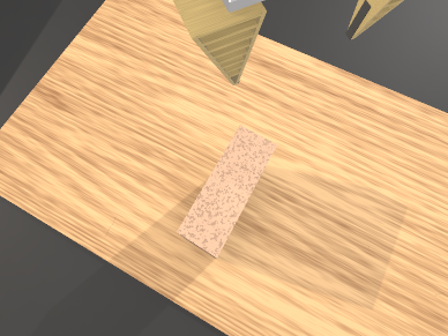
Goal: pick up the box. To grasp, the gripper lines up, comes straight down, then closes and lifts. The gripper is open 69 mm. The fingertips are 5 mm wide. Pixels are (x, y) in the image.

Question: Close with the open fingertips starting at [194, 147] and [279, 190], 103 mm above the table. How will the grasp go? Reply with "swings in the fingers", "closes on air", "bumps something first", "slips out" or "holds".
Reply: closes on air
